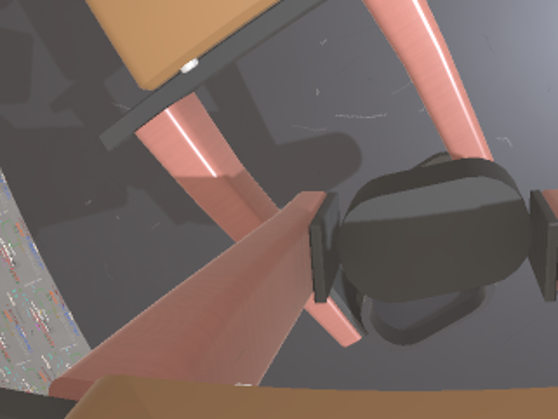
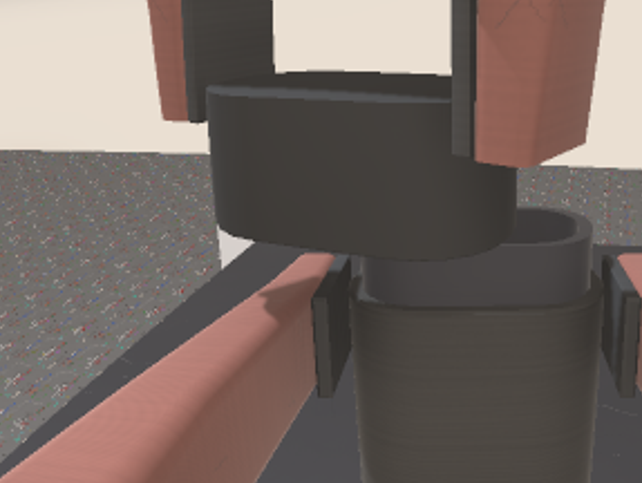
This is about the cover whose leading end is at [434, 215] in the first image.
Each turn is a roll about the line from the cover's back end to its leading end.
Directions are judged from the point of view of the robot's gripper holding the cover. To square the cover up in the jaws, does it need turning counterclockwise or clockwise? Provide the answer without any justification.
Clockwise
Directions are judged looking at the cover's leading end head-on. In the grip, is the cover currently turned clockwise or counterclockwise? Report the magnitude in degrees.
Clockwise, 12.0 deg
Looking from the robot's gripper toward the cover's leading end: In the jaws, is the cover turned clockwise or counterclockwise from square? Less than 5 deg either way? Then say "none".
Counterclockwise
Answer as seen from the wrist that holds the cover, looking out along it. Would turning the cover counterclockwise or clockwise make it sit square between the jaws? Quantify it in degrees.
Clockwise, 12.0 deg
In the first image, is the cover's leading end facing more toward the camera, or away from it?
Away
